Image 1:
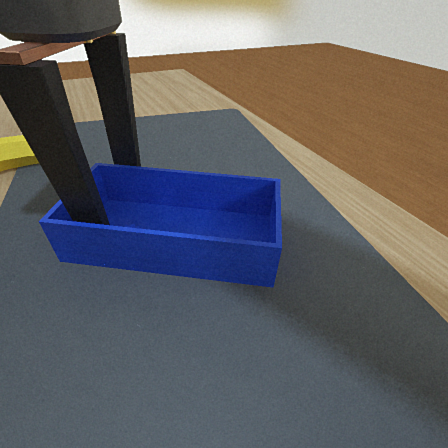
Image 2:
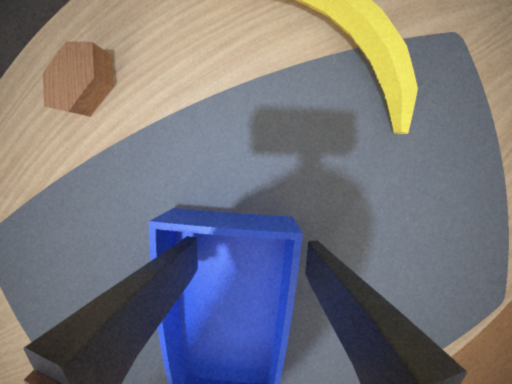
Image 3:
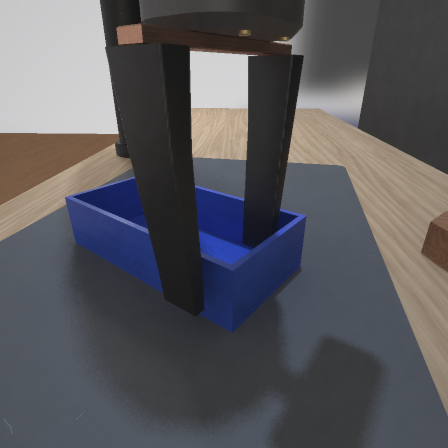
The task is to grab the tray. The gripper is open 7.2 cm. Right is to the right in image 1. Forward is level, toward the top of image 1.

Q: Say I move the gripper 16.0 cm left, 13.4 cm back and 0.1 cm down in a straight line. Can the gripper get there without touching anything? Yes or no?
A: No
